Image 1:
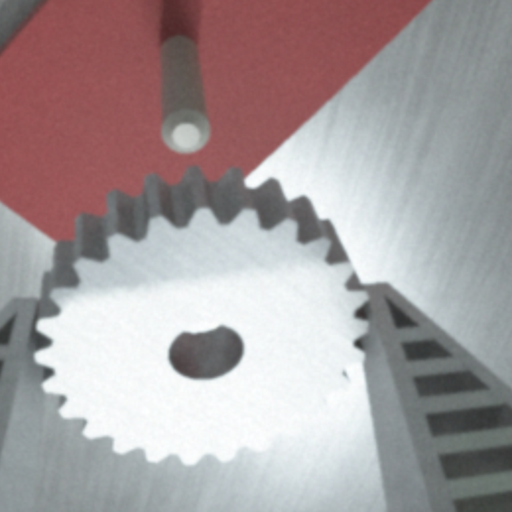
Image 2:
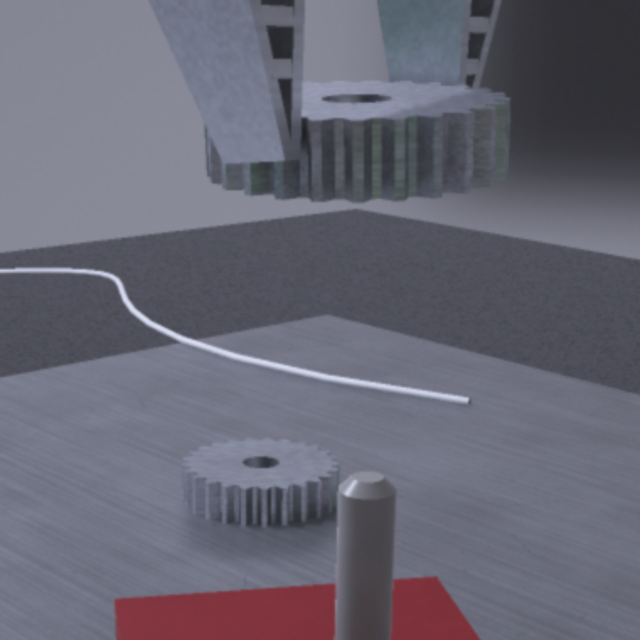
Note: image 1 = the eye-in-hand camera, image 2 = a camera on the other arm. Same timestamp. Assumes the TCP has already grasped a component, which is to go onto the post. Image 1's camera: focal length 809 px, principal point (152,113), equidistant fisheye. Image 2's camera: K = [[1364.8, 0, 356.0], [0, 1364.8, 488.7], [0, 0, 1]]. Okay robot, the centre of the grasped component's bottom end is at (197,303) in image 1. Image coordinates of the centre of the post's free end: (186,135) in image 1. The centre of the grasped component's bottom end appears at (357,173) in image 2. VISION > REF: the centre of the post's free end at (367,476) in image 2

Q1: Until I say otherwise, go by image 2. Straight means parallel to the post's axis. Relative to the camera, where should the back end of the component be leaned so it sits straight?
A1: Away from the camera

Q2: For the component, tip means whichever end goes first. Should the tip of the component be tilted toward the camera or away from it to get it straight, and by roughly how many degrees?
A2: Toward the camera, 3°

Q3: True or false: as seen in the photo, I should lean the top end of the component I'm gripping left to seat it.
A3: False

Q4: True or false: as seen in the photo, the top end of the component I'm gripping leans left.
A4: True

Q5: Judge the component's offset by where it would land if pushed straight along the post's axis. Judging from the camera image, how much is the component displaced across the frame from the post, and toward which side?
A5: 3 mm toward the left

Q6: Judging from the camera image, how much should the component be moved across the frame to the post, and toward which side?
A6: 3 mm toward the right

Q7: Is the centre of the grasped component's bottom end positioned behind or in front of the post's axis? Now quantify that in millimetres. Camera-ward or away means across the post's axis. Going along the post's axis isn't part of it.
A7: Behind, 2 mm

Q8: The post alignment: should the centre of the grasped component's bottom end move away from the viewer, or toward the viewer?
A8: Toward
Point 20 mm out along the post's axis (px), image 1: (190,190)
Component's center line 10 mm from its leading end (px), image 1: (206,351)
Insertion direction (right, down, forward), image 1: [0.00, -0.41, 0.91]
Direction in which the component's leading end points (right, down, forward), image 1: [-0.06, -0.41, 0.91]
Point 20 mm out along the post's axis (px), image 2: (371,348)
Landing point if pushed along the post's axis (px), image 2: (349,472)
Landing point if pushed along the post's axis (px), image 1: (185,152)

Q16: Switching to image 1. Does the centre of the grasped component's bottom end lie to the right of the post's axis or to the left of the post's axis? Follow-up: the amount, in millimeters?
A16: 0 mm
